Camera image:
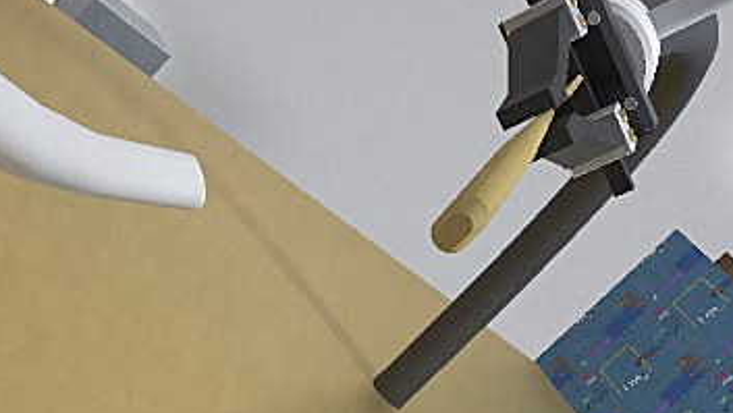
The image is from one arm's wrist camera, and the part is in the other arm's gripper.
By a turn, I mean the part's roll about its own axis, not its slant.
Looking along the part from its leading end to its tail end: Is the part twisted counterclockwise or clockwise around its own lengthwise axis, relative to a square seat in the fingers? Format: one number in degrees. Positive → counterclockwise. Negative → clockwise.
19.4
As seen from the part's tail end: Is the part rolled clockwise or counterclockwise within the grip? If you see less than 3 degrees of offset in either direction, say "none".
clockwise
